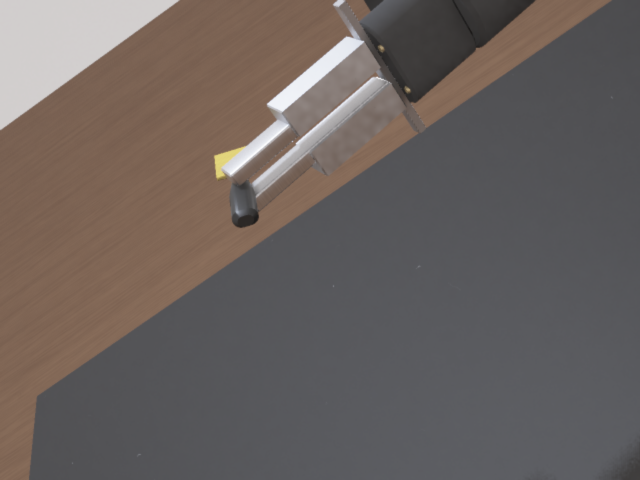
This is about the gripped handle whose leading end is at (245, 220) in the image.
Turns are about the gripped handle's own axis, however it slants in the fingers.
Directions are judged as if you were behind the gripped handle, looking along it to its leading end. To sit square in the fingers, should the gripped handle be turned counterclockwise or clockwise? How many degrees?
17 degrees clockwise

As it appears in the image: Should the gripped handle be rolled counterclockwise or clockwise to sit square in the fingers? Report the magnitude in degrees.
17 degrees counterclockwise

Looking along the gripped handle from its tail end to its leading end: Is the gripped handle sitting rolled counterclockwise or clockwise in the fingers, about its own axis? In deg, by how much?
17 degrees counterclockwise

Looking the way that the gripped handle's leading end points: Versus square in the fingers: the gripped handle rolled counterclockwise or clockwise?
Counterclockwise
